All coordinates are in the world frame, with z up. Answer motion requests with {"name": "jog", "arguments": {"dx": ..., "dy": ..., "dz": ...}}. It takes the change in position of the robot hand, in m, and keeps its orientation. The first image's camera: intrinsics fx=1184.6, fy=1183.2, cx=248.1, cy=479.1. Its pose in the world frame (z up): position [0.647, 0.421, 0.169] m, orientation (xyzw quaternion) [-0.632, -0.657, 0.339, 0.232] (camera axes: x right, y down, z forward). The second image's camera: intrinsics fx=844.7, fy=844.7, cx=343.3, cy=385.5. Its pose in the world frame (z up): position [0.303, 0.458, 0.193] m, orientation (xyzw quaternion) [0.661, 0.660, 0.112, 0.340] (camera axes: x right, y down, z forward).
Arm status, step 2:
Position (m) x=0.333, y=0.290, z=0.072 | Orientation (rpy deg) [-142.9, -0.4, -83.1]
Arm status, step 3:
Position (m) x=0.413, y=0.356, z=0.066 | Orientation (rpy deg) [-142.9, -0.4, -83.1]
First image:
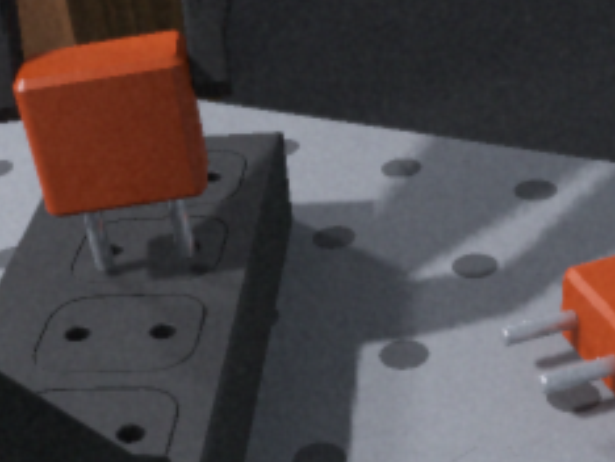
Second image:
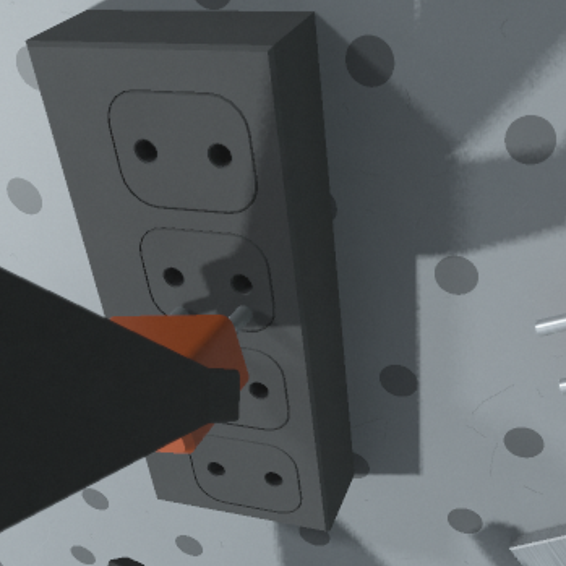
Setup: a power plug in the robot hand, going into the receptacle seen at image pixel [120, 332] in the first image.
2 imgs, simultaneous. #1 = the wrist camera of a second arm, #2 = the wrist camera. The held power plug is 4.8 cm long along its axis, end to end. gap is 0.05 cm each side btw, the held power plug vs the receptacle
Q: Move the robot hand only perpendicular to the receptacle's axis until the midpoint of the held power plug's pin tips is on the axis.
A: {"name": "jog", "arguments": {"dx": 0.026, "dy": -0.002, "dz": 0.000}}
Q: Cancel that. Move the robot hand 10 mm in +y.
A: {"name": "jog", "arguments": {"dx": 0.000, "dy": 0.010, "dz": 0.000}}
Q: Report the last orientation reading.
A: [-142.9, -0.4, -83.1]
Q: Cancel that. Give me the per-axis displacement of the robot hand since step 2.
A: x=0.080, y=0.066, z=-0.006
